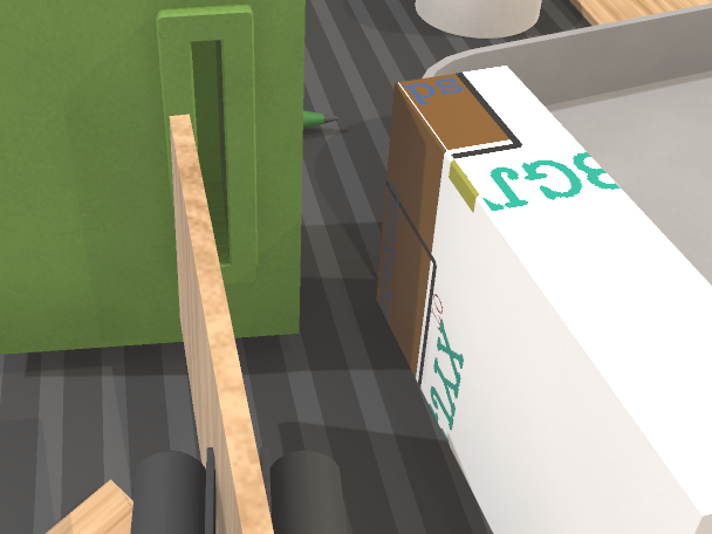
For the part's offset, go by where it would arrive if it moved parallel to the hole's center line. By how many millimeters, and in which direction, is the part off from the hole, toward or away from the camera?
1.0 mm away from the camera

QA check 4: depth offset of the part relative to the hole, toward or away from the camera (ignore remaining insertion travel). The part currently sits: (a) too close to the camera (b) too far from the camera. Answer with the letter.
b

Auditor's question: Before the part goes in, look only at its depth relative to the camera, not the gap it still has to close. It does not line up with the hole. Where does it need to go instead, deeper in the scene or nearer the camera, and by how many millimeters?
Nearer the camera, 1.0 mm

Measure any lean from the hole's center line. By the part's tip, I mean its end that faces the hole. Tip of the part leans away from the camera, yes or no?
No

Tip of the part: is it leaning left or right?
Left.

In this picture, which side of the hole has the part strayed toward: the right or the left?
It has strayed toward the left.
